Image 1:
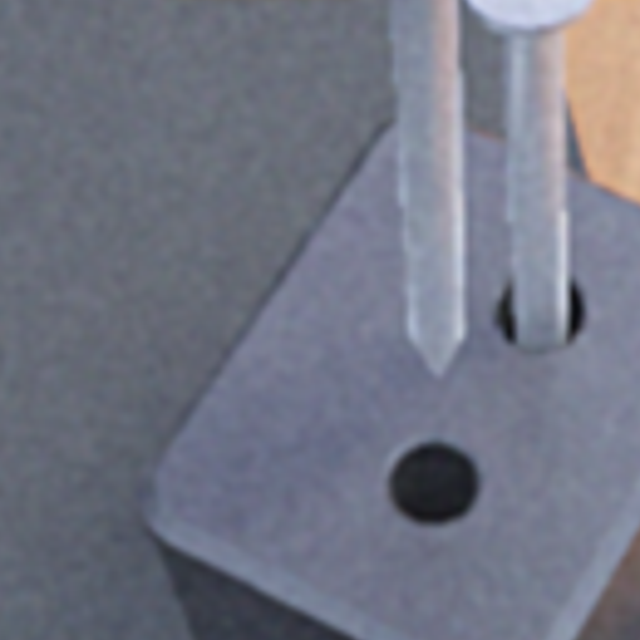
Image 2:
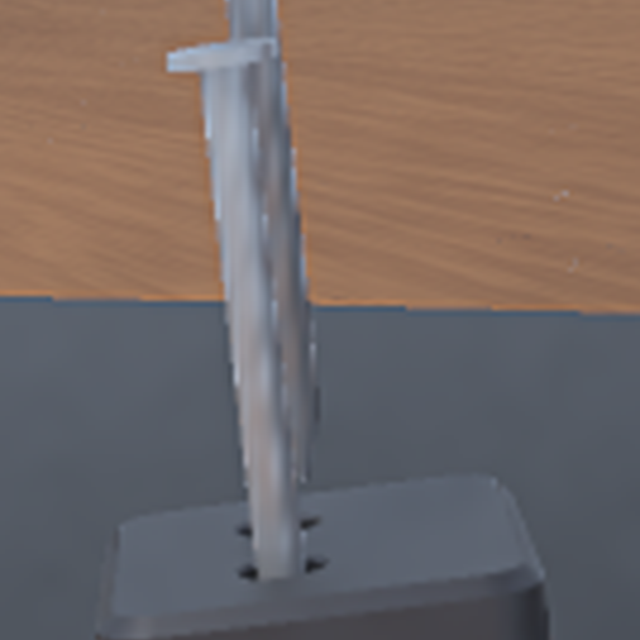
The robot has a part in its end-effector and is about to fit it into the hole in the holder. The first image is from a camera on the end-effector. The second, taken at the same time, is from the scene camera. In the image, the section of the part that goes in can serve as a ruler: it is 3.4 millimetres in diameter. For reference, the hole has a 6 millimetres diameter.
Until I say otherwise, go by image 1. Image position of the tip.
(438, 372)

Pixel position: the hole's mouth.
(433, 480)

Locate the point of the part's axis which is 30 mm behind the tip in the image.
(426, 66)

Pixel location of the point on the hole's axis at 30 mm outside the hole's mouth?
(399, 230)

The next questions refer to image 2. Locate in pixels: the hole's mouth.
(277, 525)

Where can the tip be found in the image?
(305, 480)

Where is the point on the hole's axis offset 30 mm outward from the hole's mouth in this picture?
(229, 109)

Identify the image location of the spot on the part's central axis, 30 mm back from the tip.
(257, 56)

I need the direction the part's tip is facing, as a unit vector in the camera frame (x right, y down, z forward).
[0.16, 0.92, 0.36]

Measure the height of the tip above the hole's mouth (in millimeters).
4.0 mm

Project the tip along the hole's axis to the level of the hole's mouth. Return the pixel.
(311, 535)

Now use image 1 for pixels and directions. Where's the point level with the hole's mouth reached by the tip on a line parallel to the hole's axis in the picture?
(442, 401)

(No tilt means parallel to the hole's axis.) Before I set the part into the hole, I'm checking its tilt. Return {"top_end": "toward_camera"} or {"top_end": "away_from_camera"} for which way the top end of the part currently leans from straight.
{"top_end": "away_from_camera"}

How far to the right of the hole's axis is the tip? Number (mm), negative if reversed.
+1.2

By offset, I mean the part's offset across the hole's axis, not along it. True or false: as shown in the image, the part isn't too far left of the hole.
True

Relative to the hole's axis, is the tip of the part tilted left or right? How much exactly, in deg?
left, 2°

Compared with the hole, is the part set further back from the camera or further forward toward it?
Further back

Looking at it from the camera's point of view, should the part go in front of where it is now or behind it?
front

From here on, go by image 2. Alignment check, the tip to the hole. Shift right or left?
left

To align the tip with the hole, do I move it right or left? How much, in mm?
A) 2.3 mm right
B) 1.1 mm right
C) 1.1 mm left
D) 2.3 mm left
D
